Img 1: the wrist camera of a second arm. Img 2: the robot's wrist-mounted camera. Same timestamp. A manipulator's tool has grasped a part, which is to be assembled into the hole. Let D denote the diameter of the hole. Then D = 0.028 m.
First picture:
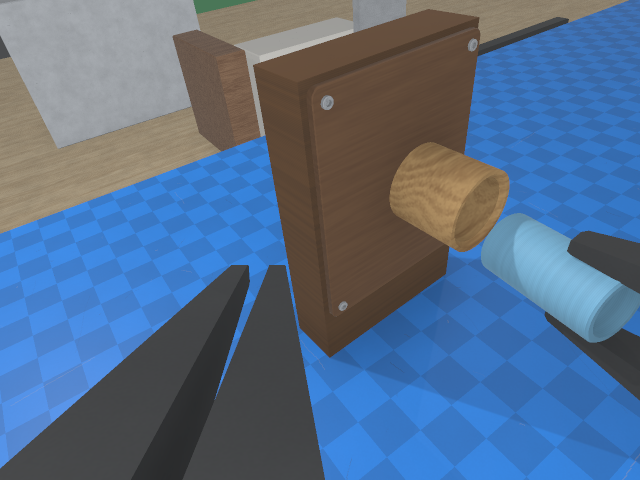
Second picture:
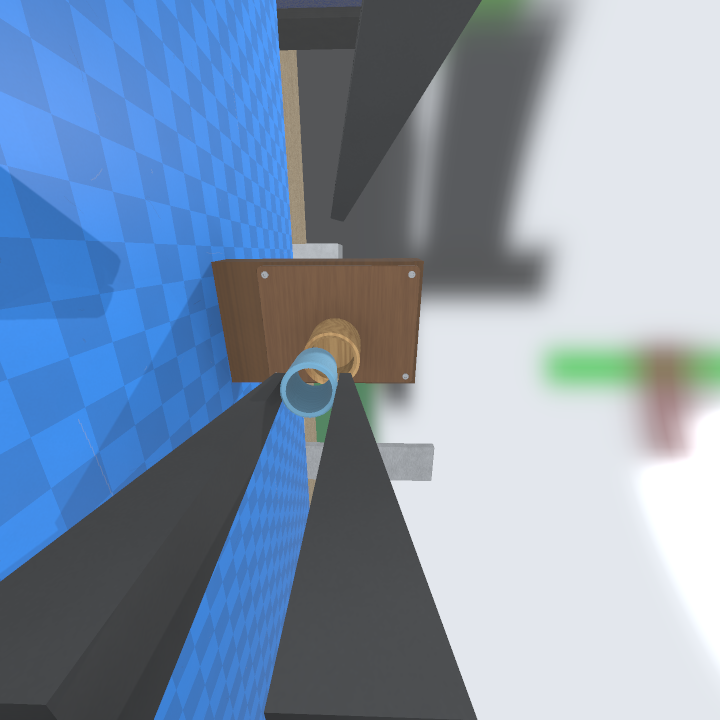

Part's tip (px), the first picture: x=506, y=242
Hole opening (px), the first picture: x=481, y=212
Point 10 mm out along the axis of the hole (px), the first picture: x=503, y=223
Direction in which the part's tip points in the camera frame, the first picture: [-0.42, -0.47, 0.78]
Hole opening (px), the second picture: x=331, y=360
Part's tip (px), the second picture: x=315, y=368
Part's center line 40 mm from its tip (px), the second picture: x=310, y=387
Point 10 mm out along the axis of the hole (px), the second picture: x=329, y=366
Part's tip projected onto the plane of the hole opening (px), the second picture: x=318, y=360
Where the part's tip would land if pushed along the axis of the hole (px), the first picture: x=478, y=228

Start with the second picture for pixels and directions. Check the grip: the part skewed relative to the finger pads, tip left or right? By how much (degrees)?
Left, 6 deg

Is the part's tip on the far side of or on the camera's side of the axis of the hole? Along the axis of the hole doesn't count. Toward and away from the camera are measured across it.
Far side

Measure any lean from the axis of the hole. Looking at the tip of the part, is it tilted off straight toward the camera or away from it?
Away

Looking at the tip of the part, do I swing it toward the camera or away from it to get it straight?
Toward

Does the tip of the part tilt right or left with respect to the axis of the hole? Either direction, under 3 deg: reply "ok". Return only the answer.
ok

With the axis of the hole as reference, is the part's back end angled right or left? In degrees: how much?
Right, 1 deg

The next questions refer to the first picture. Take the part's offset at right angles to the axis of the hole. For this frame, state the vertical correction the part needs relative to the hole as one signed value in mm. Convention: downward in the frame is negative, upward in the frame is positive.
+5.9 mm
